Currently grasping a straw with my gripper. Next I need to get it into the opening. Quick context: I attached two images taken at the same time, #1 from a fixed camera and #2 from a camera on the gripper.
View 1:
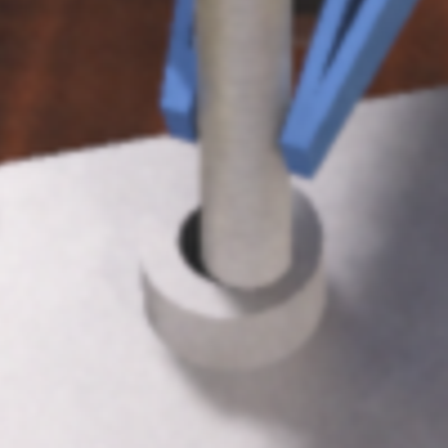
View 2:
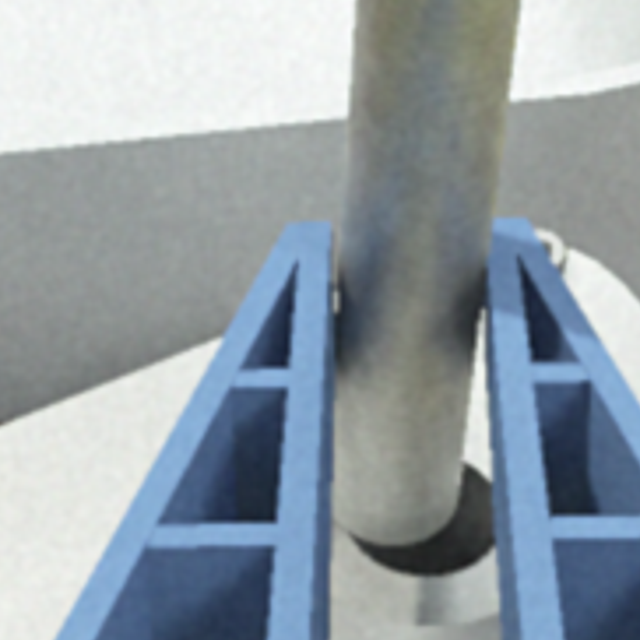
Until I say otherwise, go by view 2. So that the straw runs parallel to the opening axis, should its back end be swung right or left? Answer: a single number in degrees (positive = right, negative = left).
-1.0

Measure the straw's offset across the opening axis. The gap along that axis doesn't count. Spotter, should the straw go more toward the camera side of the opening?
Yes

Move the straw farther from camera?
No

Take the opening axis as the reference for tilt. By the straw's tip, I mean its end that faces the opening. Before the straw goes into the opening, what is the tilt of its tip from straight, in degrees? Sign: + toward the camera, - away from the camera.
-4.9°
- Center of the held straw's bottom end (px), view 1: (247, 253)
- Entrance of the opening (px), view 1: (231, 240)
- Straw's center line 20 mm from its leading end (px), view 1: (245, 139)
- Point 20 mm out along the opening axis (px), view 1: (225, 138)
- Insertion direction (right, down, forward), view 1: [0.00, 0.48, 0.88]
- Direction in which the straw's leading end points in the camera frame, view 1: [-0.02, 0.55, 0.84]
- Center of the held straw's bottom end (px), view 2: (391, 488)
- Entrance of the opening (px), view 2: (424, 512)
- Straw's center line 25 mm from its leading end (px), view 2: (410, 288)
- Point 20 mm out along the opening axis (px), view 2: (438, 338)
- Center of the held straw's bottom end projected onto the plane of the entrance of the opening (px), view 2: (390, 495)
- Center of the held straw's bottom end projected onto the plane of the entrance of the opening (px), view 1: (247, 257)

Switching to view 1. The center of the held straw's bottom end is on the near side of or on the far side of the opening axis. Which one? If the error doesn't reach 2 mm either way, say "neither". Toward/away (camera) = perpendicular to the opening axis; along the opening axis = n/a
Near side
